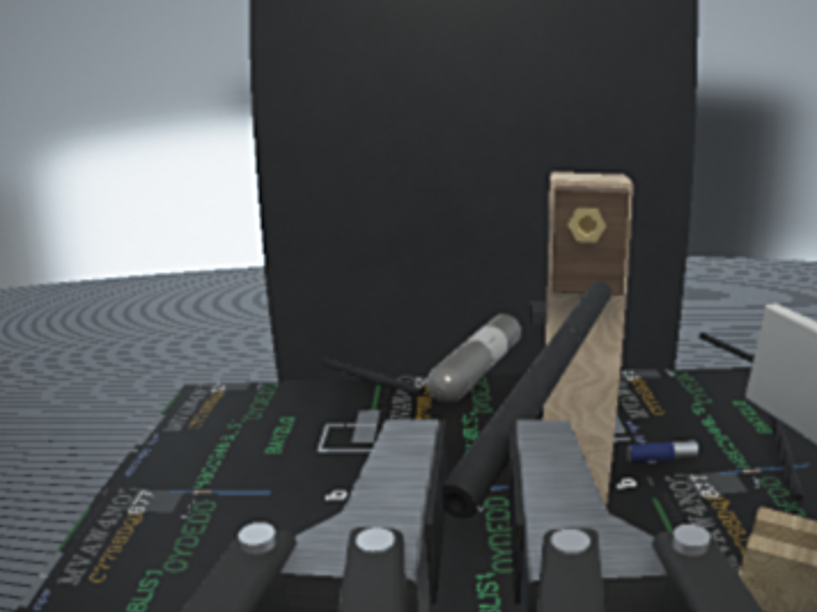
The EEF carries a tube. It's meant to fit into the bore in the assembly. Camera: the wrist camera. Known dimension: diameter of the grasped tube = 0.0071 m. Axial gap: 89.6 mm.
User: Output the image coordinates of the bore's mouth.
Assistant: (587, 225)

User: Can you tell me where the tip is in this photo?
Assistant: (600, 292)

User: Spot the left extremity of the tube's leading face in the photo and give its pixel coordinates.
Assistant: (588, 290)

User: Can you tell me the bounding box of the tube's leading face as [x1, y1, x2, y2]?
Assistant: [589, 280, 611, 303]

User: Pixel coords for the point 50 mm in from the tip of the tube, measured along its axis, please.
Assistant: (553, 362)

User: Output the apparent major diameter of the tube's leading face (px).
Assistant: 24 px

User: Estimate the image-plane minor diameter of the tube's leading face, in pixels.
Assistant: 22 px

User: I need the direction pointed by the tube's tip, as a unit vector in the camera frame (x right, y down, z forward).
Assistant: [0.37, -0.43, 0.82]

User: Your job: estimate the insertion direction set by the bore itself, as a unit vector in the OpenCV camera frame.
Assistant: [0.13, -0.39, 0.91]

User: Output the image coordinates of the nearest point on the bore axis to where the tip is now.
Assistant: (594, 277)

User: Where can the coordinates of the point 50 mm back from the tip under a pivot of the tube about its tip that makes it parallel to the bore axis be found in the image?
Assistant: (609, 353)

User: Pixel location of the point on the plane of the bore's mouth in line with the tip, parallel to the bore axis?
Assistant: (591, 235)

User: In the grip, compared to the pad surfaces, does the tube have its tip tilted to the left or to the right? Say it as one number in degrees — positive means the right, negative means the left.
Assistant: 22

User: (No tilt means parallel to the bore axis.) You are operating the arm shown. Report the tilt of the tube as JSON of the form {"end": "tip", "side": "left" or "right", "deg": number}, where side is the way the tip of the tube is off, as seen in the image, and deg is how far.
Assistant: {"end": "tip", "side": "right", "deg": 15}

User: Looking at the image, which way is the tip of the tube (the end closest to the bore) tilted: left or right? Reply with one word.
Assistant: right

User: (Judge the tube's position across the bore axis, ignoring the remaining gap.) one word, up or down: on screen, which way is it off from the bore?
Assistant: down

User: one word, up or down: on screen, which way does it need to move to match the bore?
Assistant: up

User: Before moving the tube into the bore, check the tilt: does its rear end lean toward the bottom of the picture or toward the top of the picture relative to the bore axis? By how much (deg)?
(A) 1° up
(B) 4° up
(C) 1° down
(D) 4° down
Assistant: D

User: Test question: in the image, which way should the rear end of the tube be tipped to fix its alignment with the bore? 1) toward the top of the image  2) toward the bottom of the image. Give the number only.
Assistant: 1
